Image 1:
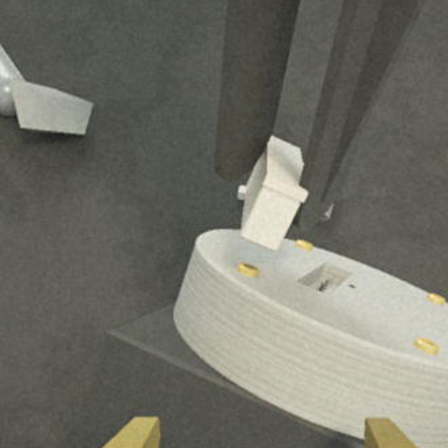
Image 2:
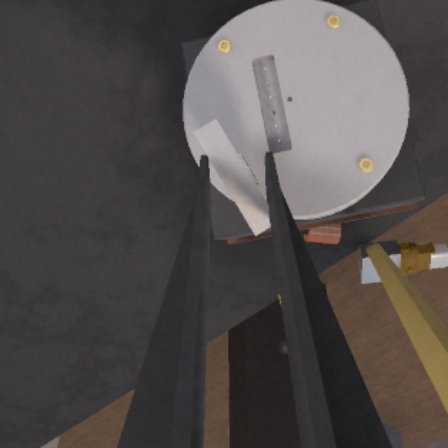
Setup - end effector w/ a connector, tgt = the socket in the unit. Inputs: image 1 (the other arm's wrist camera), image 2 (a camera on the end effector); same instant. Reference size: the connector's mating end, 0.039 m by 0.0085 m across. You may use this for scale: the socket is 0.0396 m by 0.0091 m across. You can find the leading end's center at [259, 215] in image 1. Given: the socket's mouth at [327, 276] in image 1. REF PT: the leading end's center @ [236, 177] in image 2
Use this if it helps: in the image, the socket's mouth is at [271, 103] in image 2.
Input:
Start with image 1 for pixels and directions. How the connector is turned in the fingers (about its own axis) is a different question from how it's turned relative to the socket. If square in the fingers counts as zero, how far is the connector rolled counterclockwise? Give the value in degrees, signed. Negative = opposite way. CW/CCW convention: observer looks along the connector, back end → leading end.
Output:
28
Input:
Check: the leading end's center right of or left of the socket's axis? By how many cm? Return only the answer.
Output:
2.17 cm left
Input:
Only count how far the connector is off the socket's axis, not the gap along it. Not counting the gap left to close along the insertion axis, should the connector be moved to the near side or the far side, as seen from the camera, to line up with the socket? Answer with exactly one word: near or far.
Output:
far
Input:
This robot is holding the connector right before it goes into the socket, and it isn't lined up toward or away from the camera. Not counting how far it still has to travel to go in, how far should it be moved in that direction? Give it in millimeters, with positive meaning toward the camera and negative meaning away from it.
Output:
-24.4 mm
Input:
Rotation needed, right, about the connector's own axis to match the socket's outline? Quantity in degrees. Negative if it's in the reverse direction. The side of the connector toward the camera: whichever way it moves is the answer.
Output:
-20
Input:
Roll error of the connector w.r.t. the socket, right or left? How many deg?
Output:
20° right
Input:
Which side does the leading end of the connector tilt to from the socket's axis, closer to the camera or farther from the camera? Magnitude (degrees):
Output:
8° farther
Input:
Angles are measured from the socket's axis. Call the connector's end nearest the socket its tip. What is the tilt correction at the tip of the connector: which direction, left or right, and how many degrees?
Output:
Right, 6°
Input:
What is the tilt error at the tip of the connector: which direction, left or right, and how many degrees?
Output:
Left, 6°
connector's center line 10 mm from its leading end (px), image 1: [277, 177]
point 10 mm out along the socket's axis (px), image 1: [340, 243]
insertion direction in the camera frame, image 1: [-0.33, 0.90, 0.27]
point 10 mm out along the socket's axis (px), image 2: [268, 96]
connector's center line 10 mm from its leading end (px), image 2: [236, 177]
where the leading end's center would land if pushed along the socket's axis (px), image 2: [242, 181]
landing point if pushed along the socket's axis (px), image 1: [241, 267]
